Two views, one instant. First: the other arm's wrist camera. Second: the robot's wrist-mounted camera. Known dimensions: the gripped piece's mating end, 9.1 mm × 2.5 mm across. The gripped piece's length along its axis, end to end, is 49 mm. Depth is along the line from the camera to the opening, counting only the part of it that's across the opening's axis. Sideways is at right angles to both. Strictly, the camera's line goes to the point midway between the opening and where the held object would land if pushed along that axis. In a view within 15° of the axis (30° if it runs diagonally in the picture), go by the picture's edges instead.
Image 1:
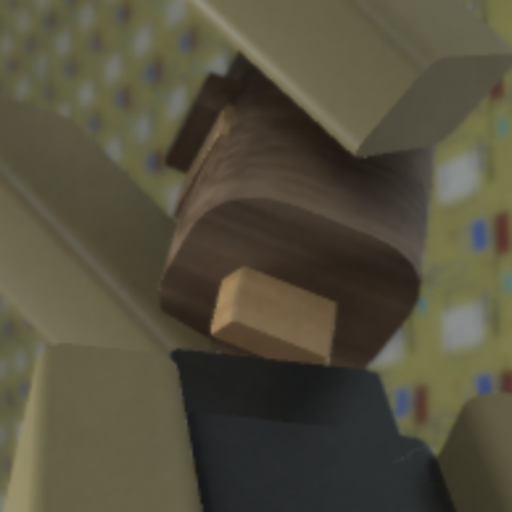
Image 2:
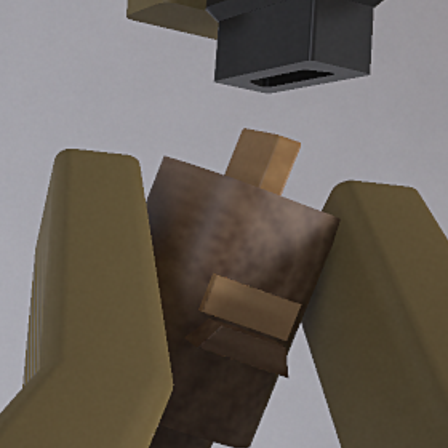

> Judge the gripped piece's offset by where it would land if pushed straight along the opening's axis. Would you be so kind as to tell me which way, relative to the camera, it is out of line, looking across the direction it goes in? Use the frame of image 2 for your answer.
Away from the camera

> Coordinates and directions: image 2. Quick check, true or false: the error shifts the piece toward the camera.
False

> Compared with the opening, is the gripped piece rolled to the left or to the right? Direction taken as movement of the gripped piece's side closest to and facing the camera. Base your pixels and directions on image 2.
Left

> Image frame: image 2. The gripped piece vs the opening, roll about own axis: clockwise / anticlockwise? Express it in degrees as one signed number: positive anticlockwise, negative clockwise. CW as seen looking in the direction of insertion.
+9

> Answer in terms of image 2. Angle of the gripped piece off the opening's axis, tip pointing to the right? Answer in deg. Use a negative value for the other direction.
+17

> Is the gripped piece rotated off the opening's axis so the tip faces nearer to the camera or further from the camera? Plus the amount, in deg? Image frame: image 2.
Nearer, 5°

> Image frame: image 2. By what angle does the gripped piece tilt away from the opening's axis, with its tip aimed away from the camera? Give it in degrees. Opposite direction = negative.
-5
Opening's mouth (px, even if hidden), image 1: (261, 402)
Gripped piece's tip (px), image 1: (273, 348)
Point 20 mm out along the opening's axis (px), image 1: (223, 243)
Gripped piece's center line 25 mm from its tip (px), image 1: (313, 145)
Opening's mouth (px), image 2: (287, 78)
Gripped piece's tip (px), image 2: (269, 134)
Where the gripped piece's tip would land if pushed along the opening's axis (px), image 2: (273, 80)
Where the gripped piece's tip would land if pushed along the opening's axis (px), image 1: (287, 401)

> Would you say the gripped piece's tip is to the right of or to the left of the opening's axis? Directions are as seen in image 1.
Right

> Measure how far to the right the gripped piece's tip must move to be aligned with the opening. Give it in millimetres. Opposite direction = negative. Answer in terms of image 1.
-1.7
